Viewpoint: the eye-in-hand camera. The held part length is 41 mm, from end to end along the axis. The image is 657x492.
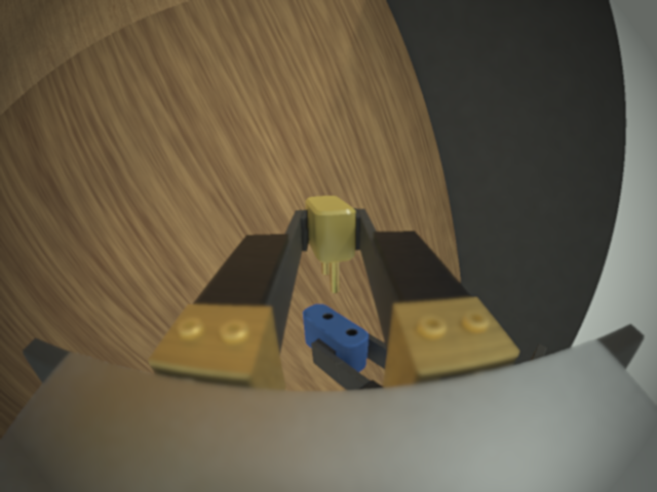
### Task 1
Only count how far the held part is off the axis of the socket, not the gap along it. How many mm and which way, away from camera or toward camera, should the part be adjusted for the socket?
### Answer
5.0 mm toward the camera.

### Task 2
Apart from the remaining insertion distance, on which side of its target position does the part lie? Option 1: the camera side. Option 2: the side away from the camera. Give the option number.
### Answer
2

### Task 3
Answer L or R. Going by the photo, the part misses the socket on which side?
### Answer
L

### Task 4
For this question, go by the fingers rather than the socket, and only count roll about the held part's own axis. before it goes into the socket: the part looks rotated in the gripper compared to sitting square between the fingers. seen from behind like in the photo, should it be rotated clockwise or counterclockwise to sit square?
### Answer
clockwise

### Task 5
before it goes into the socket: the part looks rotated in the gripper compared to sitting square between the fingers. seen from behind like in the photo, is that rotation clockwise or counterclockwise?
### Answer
counterclockwise

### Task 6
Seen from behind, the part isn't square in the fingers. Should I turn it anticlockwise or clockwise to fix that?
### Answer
clockwise

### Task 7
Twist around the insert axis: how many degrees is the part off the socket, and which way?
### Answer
26°, clockwise
